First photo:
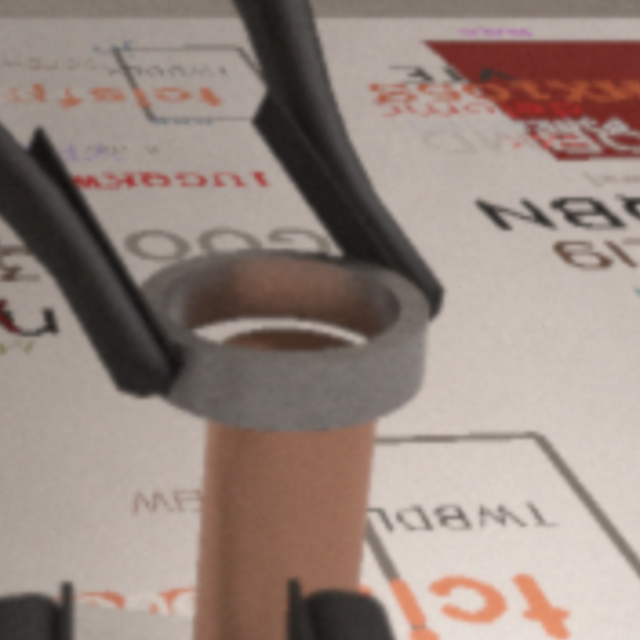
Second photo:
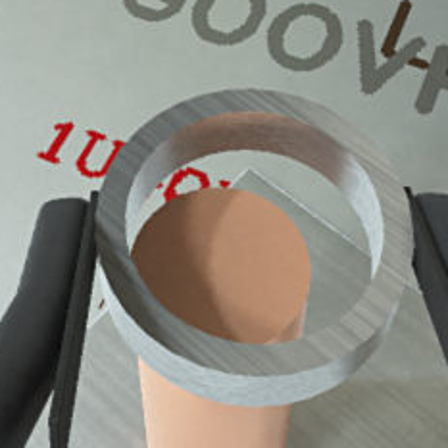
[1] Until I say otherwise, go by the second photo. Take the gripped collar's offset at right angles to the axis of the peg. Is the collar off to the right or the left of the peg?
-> It's off to the right.
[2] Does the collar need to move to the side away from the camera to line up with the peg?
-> No
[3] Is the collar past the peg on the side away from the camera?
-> Yes
